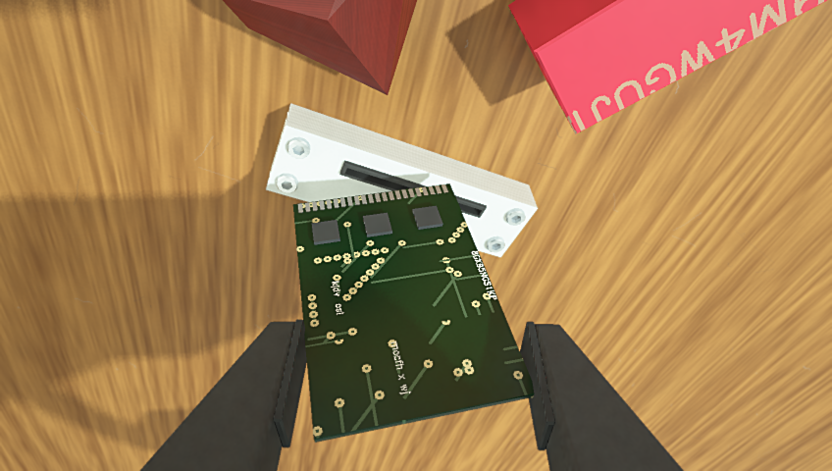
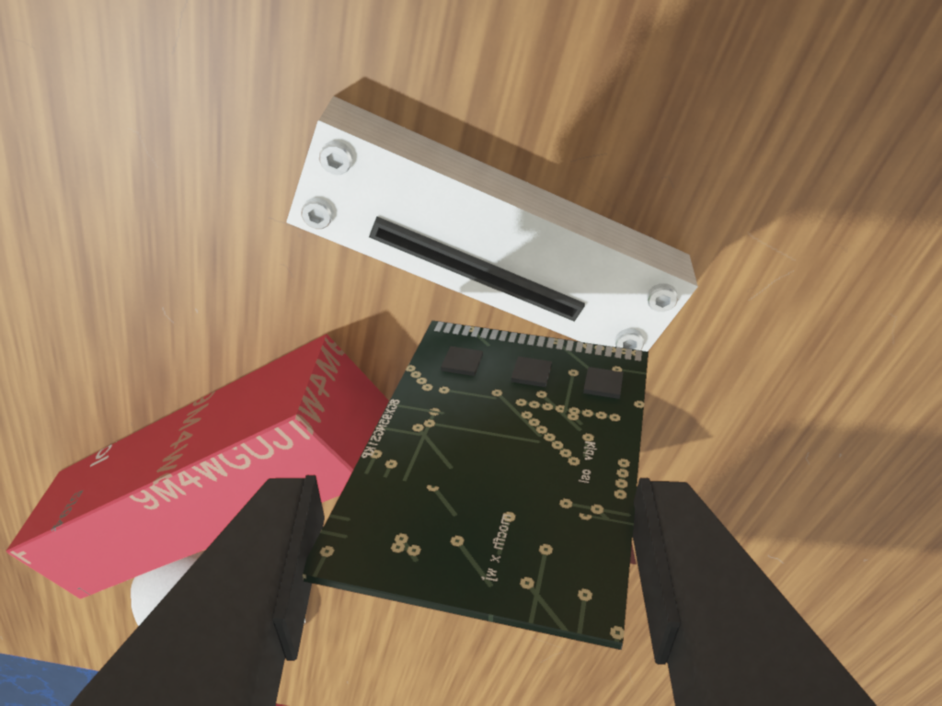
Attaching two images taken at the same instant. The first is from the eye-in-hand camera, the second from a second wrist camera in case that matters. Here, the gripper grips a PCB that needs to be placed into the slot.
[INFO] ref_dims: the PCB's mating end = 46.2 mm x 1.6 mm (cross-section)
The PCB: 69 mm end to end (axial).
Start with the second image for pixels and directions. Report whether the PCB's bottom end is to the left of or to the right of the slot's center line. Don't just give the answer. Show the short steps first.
Leading end at (537, 337), slot at (478, 273)
Gap along the axis ≈ 11.0 mm
Pushed straight in, it lands at (538, 307)
Its miss has a component of 61.5 px to the right
Scale that way ≈ 4.56 px/mm
Offset = 61.5 / 4.56 = 13.5 mm
So: right

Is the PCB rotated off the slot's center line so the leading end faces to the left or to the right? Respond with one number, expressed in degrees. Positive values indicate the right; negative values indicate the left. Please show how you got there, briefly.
Leading end at (537, 337)
50 mm back along its center line: (484, 510)
If it were straight, that would be at (533, 530)
The difference has a component of 50.1 px to the left
At about 6.29 px/mm, that's 50.1 / 6.29 = 8.0 mm
Its tail end leans asin(8.0 / 50) = 9° that way, so its leading end points to the right
So: 9

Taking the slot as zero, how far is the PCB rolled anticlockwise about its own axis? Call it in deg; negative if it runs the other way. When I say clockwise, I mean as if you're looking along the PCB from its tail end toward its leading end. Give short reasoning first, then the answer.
Across its leading end, its midline runs from (433, 322) to (646, 353)
Matched to the slot, that would run from (441, 288) to (631, 386)
So it's rolled about 23° anticlockwise
So: 23

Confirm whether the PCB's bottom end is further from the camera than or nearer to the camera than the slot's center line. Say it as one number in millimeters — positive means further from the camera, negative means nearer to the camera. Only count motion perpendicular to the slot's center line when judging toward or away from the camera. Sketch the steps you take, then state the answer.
The second image: leading end at (537, 337), slot at (478, 273)
The first image: leading end at (373, 195), slot at (416, 192)
Let g be the gap along the axis, d the offset away from the second image's camera, and s the offset to the right in the second image
s ≈ 13.5 mm
In the second image it looks 11.7 mm out along the axis: 0.55 g + 0.83 d - 0.06 s = 11.7
In the first image it looks -0.6 mm out along the axis: 0.61 g - 0.78 d - 0.09 s = -0.6
Solving: g = 11.0 mm, d = 7.8 mm
So: 7.8

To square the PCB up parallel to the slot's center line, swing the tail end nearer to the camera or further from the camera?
further

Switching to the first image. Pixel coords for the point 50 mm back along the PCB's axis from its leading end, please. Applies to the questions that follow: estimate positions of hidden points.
(409, 338)

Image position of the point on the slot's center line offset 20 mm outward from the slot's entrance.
(420, 234)

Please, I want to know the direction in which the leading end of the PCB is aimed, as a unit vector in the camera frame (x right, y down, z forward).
[-0.21, -0.71, 0.67]

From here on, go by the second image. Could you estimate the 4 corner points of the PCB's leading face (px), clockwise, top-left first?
(433, 319), (646, 350), (645, 356), (433, 326)

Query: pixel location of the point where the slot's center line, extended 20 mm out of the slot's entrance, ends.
(471, 329)

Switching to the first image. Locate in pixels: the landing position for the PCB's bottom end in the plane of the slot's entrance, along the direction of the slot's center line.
(373, 173)
